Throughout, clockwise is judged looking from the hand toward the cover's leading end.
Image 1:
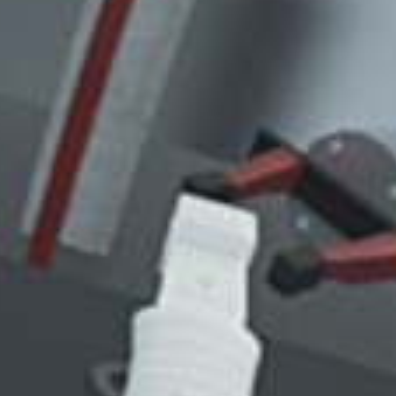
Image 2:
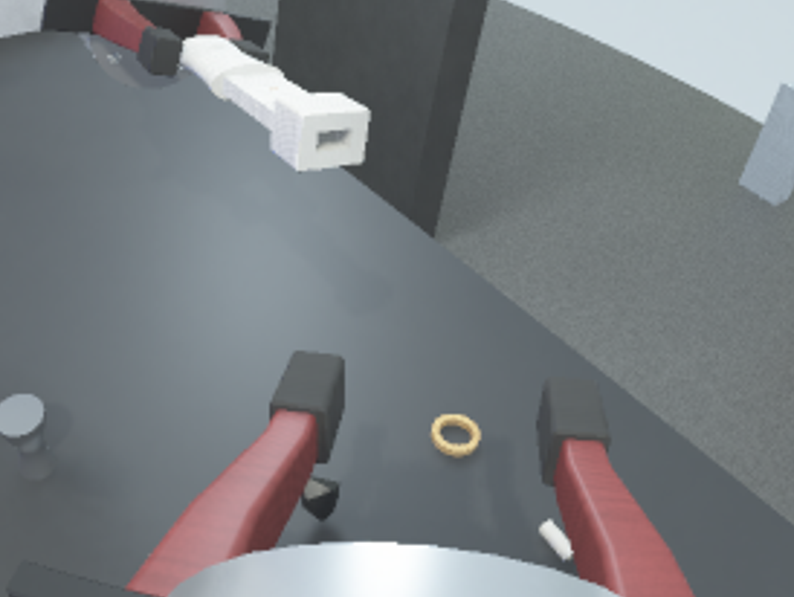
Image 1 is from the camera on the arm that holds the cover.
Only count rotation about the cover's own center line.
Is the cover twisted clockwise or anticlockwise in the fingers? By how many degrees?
11° clockwise
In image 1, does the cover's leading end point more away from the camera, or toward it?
away
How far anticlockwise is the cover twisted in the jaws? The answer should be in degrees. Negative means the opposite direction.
-11
